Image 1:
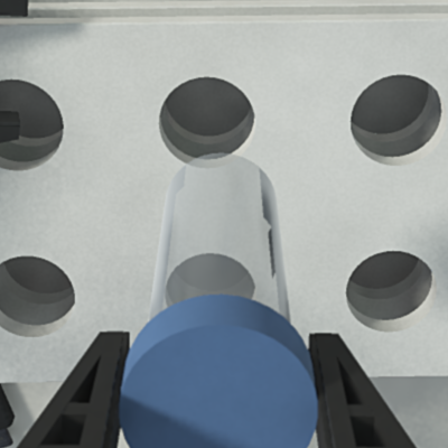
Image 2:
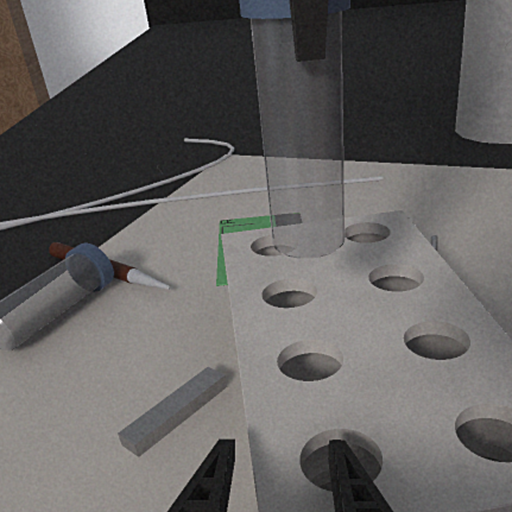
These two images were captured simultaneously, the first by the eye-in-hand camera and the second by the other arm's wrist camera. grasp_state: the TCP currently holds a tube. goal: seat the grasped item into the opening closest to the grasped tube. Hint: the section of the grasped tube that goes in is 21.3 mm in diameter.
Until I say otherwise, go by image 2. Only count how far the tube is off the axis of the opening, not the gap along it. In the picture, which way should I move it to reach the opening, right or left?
left
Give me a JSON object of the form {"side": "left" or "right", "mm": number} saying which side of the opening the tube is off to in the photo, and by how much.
{"side": "right", "mm": 2}
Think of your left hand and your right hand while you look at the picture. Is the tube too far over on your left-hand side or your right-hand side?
It's too far over on the right-hand side.
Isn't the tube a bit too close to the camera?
No
